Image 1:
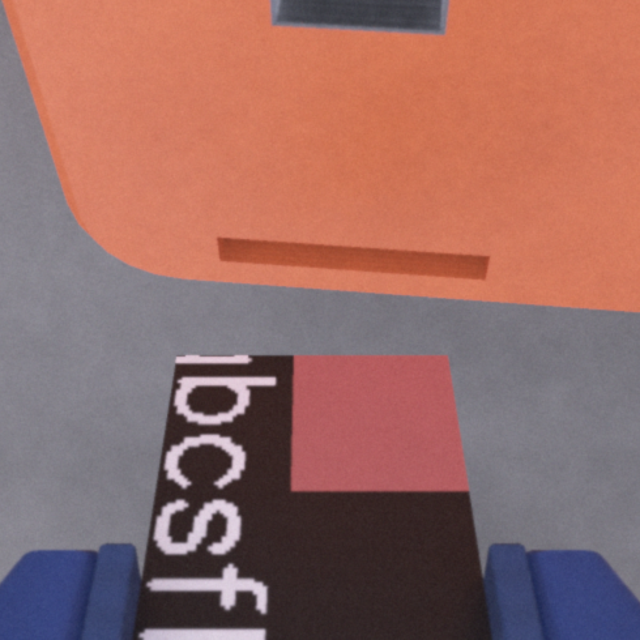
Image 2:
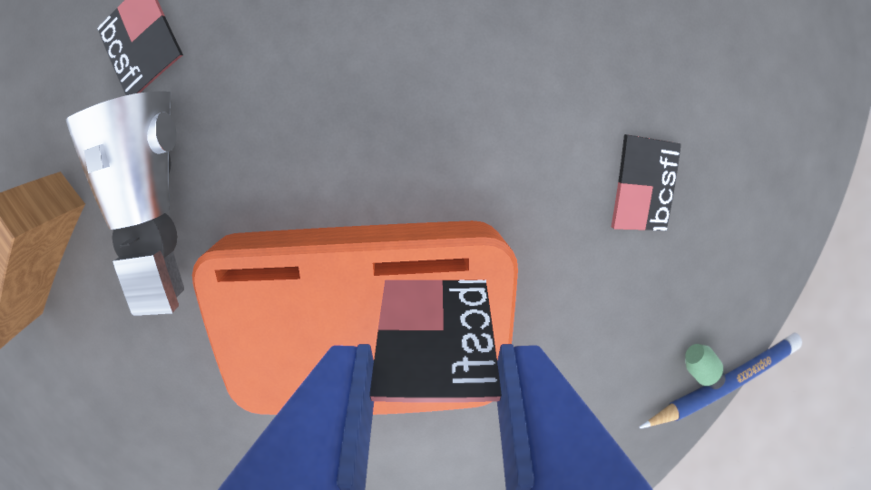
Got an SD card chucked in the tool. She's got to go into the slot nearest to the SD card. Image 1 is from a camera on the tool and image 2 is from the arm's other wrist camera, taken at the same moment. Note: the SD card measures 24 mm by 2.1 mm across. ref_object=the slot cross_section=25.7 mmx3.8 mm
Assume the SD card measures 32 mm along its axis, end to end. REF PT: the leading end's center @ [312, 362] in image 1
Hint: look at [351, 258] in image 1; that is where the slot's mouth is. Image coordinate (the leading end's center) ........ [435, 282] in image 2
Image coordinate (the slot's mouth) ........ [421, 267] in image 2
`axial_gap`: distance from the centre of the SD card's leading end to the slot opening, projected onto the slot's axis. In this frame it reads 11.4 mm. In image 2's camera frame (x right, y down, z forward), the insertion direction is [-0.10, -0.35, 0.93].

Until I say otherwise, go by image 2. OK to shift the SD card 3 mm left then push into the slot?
No. Tilt the SD card's tail end 8.3 deg right and 15.8 deg to the near side, pivoting on its leading end. Then make that move, and slide it straight in.
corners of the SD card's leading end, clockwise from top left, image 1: [176, 353], [447, 353], [445, 371], [178, 371]
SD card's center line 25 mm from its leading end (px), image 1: [312, 601]
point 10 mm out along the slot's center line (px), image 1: [343, 347]
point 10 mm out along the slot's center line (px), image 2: [424, 283]
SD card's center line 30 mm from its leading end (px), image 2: [435, 391]
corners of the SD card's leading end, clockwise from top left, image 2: [385, 279], [485, 279], [485, 285], [385, 285]
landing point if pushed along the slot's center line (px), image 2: [431, 264]
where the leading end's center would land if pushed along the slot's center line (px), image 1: [324, 261]
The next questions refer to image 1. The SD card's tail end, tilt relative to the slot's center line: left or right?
right
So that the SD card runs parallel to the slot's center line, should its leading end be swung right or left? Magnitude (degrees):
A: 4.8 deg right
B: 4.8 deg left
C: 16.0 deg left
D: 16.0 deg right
A
